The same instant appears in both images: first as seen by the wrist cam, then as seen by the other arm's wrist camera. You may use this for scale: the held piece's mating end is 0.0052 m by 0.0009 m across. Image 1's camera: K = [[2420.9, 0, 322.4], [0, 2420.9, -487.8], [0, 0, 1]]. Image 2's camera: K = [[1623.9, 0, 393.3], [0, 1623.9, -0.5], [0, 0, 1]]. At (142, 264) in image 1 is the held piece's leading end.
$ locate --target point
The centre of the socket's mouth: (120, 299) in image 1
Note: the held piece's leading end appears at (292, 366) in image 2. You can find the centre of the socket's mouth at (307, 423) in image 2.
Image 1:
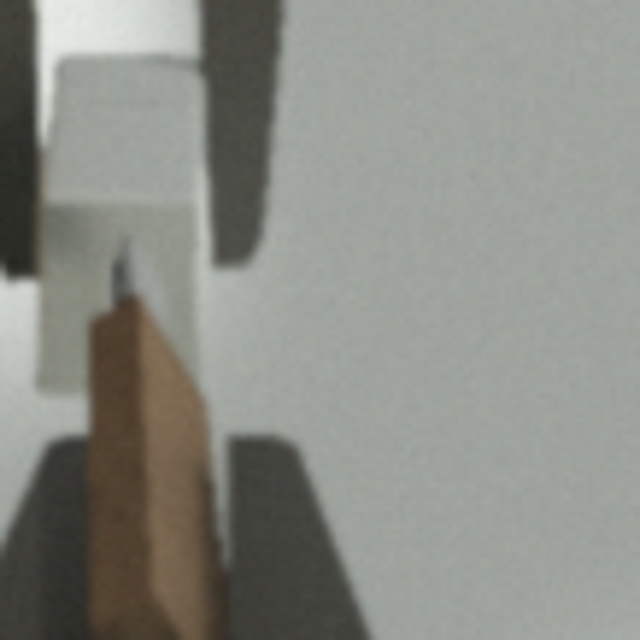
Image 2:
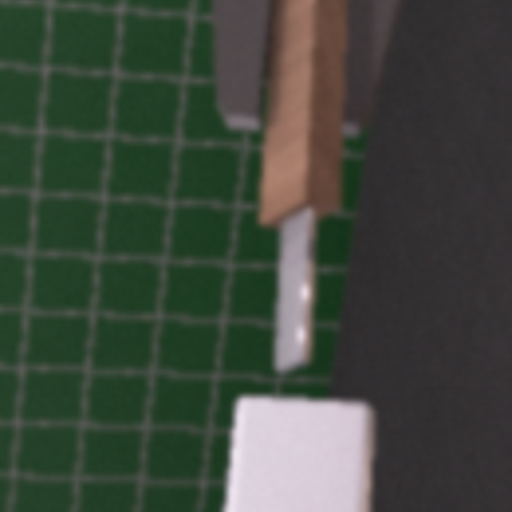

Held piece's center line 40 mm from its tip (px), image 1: (161, 592)
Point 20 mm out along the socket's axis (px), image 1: (113, 465)
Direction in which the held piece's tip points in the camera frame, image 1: [-0.10, -0.14, 0.99]
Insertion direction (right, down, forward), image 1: [-0.06, -0.21, 0.97]
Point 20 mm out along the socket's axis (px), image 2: (324, 221)
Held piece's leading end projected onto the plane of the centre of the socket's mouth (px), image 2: (288, 407)
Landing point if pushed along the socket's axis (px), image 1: (143, 237)

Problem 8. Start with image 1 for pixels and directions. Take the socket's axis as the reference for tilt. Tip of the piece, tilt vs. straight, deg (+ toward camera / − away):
-4.5°

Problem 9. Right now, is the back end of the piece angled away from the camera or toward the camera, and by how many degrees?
Toward the camera, 4.5 degrees

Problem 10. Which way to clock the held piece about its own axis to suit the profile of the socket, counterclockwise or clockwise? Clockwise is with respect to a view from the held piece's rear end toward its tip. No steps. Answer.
Clockwise

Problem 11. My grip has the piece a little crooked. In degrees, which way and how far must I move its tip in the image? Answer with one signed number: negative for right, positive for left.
-1.9°

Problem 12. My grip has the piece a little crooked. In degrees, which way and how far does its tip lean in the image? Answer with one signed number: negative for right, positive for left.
1.9°

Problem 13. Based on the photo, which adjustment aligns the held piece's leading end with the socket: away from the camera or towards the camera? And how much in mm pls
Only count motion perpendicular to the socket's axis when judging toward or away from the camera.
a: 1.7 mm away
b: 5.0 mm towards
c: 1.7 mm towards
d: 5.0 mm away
d

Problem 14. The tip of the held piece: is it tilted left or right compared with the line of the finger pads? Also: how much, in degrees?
Left, 3.0 degrees

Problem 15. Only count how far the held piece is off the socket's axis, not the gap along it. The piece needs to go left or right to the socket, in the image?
Left

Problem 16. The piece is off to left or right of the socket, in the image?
Right

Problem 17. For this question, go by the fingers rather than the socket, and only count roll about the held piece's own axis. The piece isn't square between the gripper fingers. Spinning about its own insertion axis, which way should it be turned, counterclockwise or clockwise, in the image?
clockwise
